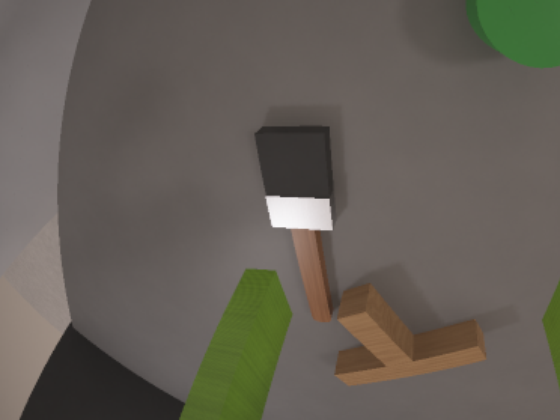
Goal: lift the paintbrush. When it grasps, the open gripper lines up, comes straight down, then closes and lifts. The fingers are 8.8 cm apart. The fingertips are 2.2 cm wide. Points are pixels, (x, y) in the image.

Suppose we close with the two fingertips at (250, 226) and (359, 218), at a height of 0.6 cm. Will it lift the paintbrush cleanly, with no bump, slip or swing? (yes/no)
yes
